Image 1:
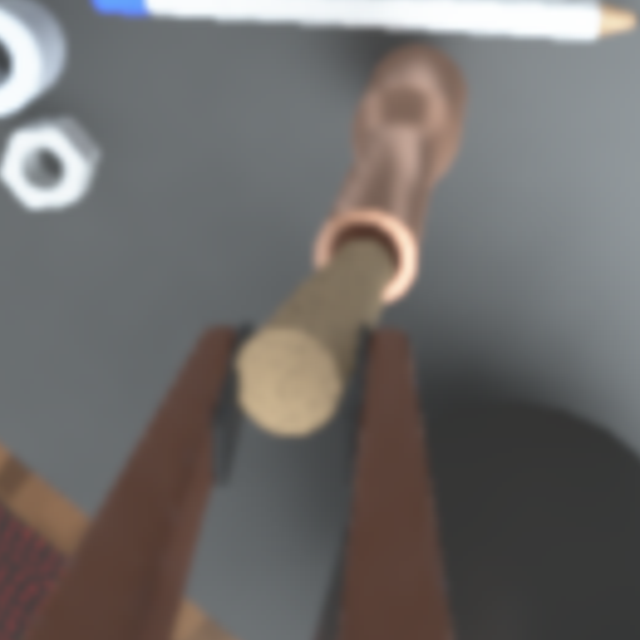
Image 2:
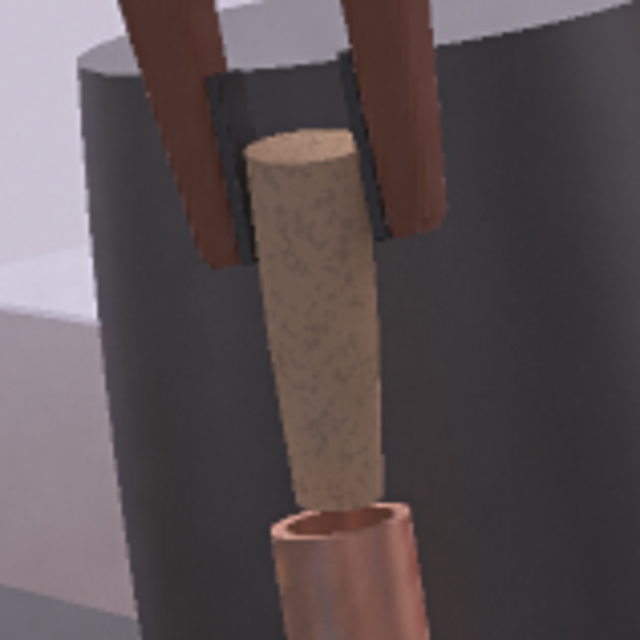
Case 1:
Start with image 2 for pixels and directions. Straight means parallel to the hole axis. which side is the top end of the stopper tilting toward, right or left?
right

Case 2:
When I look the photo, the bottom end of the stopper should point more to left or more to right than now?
right

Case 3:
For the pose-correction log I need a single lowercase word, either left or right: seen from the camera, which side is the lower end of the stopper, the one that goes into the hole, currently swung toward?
left

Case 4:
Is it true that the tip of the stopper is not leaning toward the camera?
Yes

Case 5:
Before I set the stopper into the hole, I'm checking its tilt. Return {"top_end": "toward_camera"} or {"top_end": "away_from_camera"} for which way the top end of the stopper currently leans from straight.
{"top_end": "toward_camera"}

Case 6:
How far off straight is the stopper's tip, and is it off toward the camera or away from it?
7.1°, away from the camera
